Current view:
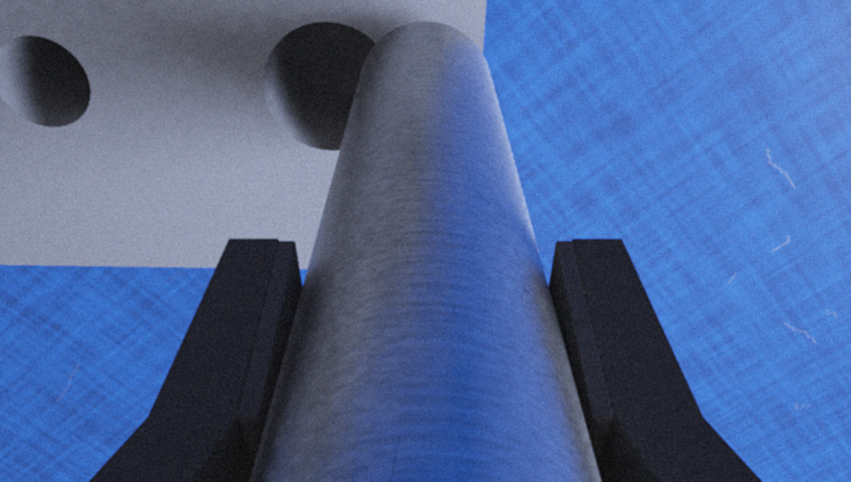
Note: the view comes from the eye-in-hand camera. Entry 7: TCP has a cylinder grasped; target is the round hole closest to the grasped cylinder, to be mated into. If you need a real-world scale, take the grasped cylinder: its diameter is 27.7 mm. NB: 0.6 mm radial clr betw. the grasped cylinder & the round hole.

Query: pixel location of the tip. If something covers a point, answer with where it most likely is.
(425, 85)
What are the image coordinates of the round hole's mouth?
(329, 89)
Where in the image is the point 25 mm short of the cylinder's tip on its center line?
(425, 128)
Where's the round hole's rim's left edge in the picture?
(262, 79)
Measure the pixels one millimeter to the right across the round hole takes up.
4.6
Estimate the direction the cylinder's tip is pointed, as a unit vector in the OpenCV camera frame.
[0.00, -0.50, 0.87]
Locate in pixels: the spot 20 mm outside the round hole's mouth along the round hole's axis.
(319, 121)
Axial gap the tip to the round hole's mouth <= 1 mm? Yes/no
No
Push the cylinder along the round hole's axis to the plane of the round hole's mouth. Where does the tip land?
(425, 79)
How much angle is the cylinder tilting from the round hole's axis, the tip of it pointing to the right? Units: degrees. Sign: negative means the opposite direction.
1
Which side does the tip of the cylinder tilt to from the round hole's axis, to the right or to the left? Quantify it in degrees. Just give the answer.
1° right
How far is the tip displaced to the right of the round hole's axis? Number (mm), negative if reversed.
20.3
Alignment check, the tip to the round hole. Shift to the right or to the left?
Left
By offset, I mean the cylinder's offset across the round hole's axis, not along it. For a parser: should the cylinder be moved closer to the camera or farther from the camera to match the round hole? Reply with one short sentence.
It should be moved farther from the camera.
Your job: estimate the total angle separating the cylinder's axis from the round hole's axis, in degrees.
1
